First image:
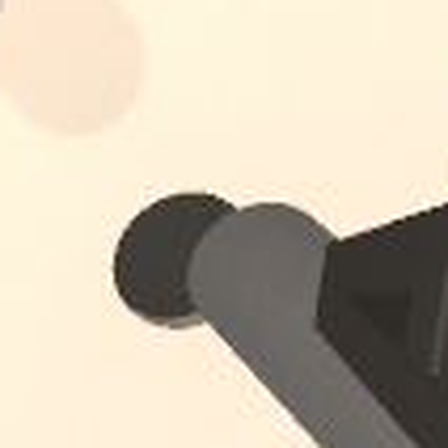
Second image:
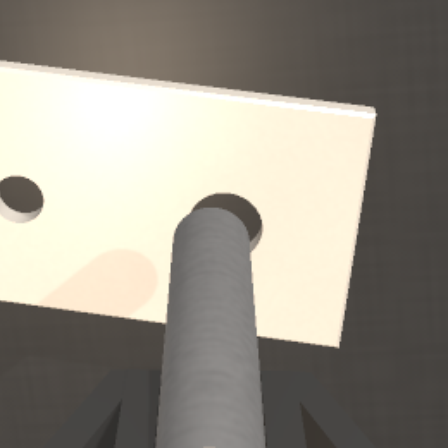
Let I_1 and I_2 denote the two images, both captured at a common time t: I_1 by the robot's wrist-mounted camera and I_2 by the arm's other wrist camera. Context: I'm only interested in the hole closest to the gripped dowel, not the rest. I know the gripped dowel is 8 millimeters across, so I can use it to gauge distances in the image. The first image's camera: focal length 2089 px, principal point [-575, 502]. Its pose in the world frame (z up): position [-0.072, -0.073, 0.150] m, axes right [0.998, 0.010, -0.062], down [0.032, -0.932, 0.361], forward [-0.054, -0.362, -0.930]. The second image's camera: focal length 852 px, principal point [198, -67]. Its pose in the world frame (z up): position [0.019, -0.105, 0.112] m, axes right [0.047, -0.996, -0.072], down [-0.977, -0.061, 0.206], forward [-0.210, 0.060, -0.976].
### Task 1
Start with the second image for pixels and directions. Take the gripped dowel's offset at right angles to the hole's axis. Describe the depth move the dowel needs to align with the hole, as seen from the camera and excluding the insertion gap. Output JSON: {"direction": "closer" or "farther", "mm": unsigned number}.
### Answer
{"direction": "farther", "mm": 2}
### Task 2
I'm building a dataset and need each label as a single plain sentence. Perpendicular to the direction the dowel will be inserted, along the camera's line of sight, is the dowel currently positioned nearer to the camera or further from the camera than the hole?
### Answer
It is positioned nearer to the camera.
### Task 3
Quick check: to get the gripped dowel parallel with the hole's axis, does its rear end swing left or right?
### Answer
Left
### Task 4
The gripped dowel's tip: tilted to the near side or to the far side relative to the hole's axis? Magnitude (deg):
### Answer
1° to the far side
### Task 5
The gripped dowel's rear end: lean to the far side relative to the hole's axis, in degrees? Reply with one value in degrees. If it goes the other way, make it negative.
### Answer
-1
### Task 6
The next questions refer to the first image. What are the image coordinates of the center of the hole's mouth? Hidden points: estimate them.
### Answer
[184, 261]
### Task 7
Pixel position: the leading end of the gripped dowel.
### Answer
[260, 270]
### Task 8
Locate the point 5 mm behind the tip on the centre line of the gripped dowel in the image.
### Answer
[289, 299]
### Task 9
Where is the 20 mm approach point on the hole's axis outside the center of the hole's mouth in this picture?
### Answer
[292, 359]
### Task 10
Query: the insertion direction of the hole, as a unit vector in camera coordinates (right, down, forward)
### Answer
[0.06, -0.36, 0.93]
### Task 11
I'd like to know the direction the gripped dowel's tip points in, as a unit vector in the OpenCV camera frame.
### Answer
[0.04, -0.41, 0.91]
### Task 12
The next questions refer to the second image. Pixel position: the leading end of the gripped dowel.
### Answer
[211, 242]
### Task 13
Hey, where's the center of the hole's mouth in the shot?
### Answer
[224, 227]
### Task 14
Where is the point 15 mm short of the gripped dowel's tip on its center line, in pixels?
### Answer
[210, 335]
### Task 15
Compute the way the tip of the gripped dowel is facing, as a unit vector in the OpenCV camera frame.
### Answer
[0.02, -0.19, 0.98]
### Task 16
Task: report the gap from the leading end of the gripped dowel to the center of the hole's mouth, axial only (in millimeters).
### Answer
7
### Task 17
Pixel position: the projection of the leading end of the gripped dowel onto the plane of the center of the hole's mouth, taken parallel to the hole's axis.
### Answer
[214, 208]
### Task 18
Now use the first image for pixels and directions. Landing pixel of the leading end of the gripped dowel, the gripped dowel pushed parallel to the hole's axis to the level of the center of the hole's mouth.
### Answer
[224, 241]
